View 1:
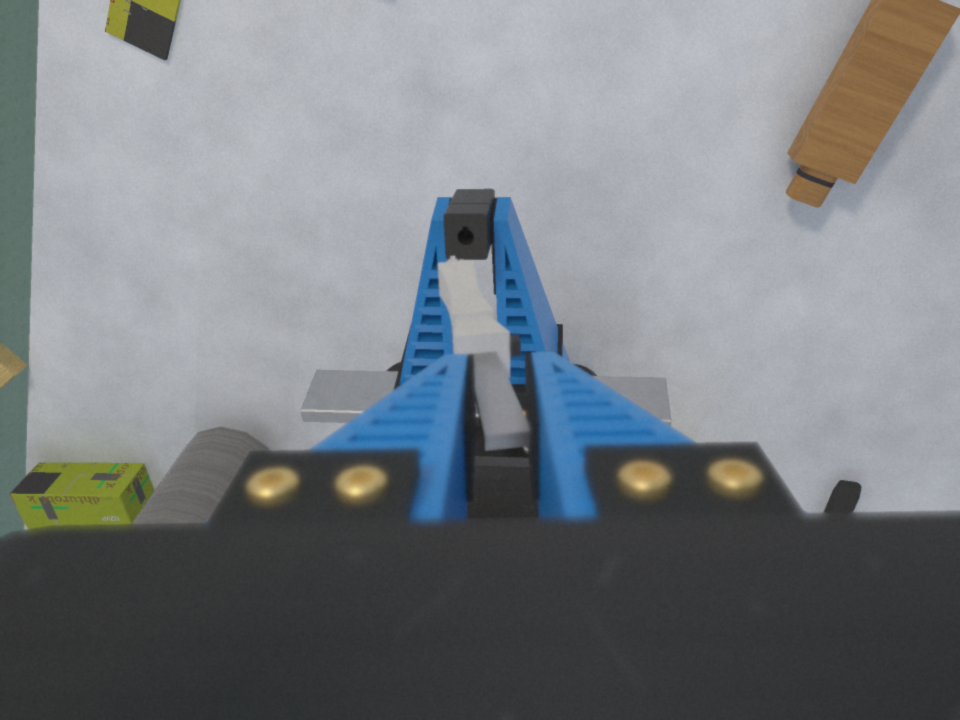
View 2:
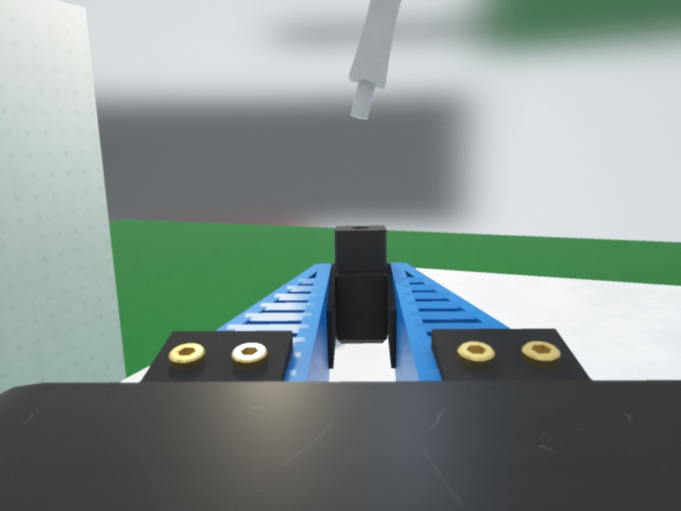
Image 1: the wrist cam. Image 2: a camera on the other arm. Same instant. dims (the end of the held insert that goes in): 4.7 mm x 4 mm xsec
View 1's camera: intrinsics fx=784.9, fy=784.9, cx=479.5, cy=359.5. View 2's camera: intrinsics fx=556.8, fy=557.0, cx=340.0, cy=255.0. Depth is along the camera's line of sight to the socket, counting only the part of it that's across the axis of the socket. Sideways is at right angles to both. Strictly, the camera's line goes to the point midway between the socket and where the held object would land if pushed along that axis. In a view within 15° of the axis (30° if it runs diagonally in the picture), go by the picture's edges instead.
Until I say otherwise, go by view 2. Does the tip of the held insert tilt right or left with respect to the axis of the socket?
left
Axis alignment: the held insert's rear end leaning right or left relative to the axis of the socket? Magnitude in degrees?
14 deg right
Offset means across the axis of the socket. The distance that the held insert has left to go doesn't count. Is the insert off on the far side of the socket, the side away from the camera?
Yes
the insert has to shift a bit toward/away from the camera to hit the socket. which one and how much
toward, 1 mm
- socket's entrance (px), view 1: [465, 237]
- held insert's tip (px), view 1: [452, 265]
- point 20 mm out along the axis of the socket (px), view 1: [456, 262]
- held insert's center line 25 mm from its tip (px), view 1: [465, 306]
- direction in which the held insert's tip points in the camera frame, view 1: [-0.14, -0.45, 0.88]
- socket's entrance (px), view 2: [360, 227]
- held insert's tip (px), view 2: [359, 117]
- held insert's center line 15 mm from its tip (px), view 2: [374, 51]
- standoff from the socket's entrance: 25 mm
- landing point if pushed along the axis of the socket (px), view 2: [360, 227]
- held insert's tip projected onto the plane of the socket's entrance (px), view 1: [465, 232]
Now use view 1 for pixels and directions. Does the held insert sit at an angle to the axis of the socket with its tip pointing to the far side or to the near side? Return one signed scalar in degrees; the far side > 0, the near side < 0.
5
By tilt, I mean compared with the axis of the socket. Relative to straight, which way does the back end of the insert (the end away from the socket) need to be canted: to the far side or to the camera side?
Far side
